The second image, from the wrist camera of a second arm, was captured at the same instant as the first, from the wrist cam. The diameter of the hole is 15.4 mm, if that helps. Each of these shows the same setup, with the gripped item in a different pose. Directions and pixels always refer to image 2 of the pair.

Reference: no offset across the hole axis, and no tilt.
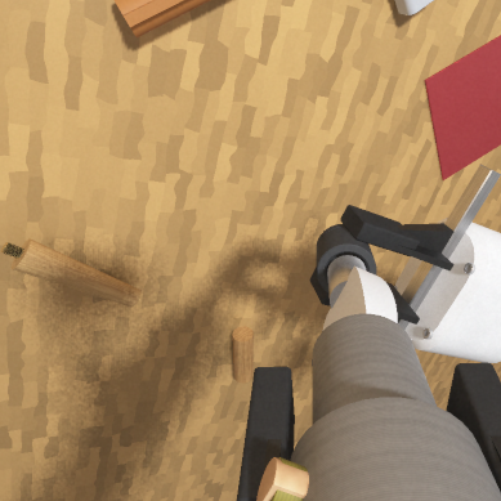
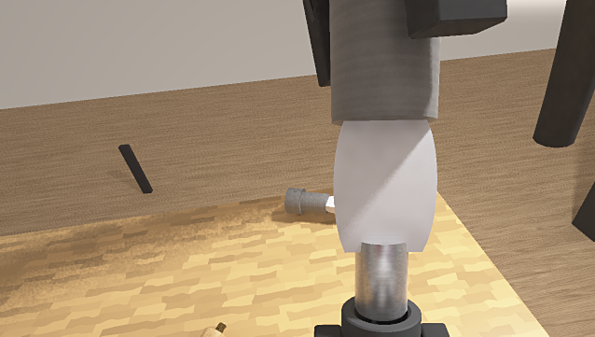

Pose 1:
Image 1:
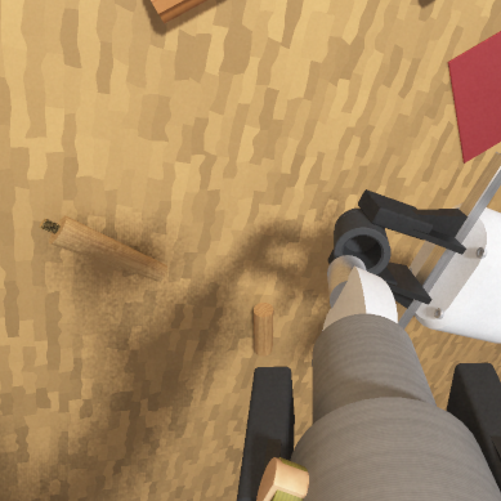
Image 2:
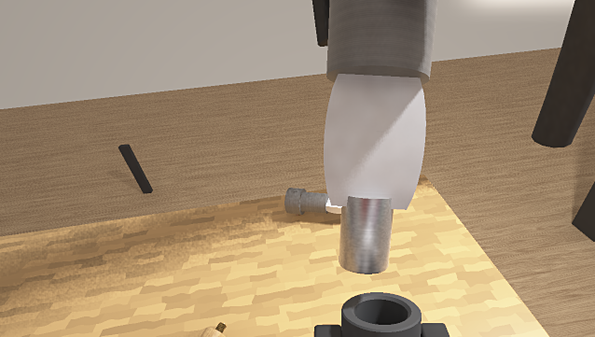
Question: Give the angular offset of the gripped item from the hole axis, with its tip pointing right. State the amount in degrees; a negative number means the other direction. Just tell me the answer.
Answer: -4.0
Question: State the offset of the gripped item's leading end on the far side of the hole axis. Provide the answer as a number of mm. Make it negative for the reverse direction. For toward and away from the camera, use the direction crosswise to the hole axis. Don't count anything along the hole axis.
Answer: 4
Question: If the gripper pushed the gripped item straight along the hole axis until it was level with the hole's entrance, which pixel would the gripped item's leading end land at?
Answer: (363, 301)
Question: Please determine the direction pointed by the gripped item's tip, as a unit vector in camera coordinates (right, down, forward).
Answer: [-0.05, 0.98, 0.20]
